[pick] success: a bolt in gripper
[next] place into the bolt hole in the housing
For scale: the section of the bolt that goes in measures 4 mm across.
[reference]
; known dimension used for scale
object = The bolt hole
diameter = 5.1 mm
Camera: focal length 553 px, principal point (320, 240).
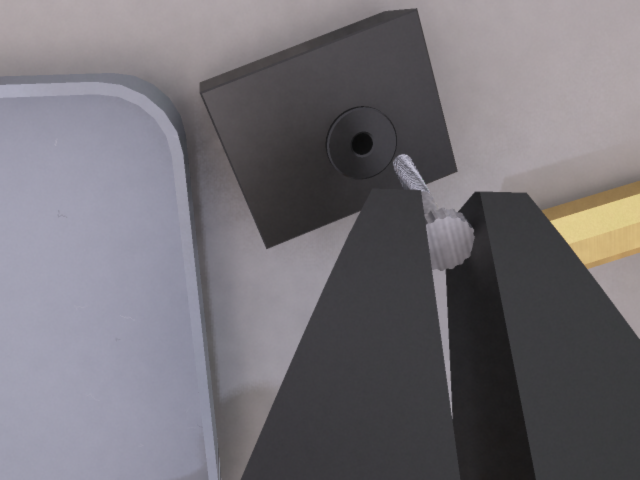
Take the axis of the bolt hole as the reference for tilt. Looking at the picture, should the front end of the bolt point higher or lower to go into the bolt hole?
lower
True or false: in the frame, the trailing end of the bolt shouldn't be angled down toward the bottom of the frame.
True
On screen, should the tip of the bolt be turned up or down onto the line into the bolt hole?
down
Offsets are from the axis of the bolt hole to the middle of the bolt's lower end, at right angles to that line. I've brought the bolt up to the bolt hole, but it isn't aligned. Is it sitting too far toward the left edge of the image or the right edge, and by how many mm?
The right edge, 3 mm
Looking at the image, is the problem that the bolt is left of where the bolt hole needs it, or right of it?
It's right of it.
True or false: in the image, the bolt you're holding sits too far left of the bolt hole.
False
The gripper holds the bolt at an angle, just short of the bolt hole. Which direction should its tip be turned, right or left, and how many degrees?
Left, 7 degrees
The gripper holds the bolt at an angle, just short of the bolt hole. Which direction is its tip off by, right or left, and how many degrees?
Right, 7 degrees
